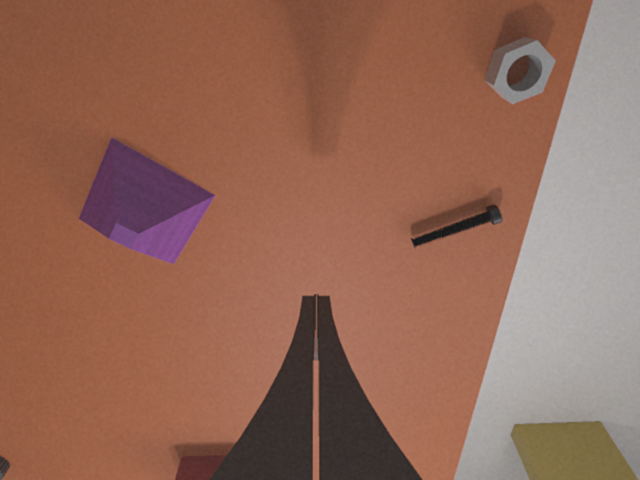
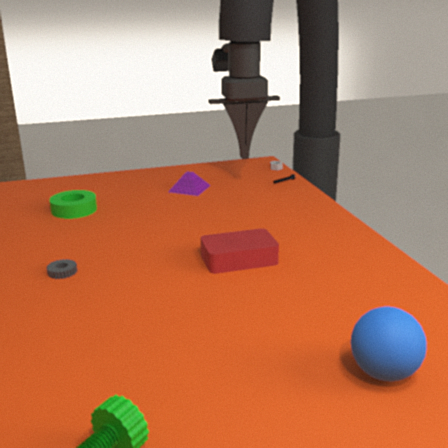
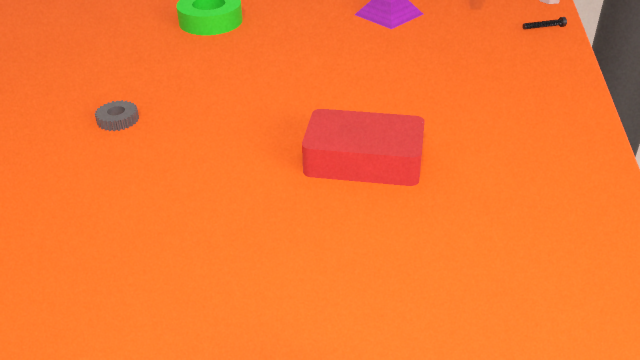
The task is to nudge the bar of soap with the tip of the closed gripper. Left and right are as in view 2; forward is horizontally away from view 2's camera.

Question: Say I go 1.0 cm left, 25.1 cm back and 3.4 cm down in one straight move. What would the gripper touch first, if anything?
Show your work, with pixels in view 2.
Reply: Path of the gripper's tip: (244, 158) to (243, 252)
Height above the table: 4.7 cm to 1.3 cm
After 20.9 cm, a finger hits the bar of soap at (249, 229).
Answer: The bar of soap
